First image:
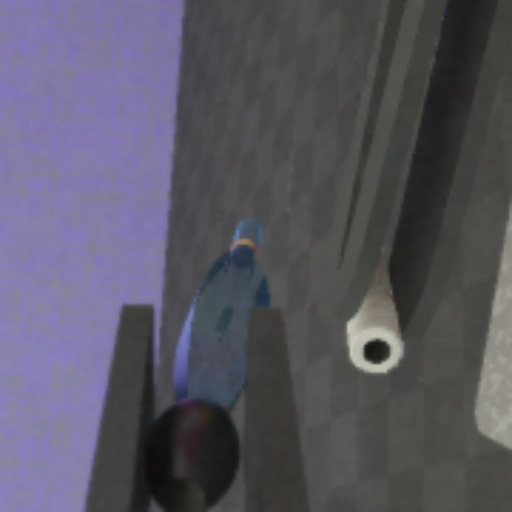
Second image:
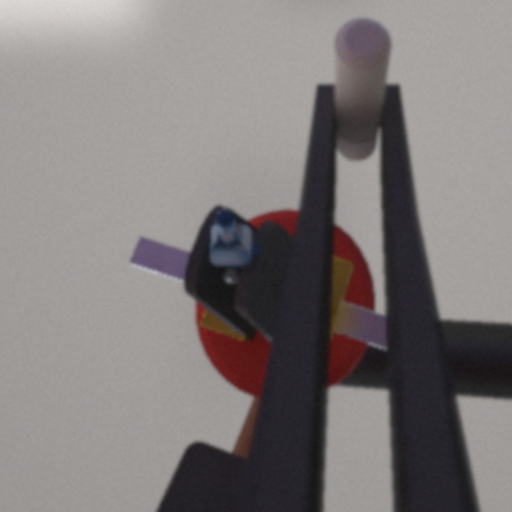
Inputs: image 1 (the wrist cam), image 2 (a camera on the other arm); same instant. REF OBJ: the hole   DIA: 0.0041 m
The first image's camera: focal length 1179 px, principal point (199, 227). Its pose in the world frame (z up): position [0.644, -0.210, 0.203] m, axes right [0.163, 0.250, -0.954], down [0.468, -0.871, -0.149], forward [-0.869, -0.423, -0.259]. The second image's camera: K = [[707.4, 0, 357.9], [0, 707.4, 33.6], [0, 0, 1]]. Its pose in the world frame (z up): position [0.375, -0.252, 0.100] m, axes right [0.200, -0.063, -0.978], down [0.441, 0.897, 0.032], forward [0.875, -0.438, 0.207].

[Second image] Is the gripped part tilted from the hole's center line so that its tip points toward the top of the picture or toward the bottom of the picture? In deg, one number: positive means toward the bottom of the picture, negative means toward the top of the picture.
-1
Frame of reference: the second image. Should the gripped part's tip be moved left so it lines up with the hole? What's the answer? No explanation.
no
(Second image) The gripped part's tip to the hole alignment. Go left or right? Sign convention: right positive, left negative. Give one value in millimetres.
24.8
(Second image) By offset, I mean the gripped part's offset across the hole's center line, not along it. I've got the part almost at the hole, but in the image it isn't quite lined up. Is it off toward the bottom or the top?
bottom
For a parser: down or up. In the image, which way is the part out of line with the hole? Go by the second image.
down
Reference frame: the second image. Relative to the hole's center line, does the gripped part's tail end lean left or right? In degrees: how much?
5° left
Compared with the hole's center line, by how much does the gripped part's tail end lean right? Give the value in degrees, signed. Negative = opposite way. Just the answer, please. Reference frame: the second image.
-5
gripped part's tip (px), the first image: (250, 229)
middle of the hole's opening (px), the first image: (376, 351)
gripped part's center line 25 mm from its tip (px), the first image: (229, 310)
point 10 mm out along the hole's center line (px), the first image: (382, 388)
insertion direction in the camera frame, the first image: [0.05, -0.42, 0.90]
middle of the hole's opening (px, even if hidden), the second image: (356, 142)
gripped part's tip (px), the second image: (224, 218)
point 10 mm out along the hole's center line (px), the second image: (355, 156)
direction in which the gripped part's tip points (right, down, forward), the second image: [0.12, -0.44, -0.89]
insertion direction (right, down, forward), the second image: [0.02, -0.44, -0.90]
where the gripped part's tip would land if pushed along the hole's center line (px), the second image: (222, 214)
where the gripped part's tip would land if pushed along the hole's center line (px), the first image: (250, 220)
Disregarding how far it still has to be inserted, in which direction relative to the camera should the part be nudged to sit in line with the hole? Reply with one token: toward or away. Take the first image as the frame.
away
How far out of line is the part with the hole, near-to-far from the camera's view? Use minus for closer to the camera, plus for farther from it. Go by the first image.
-23.0 mm
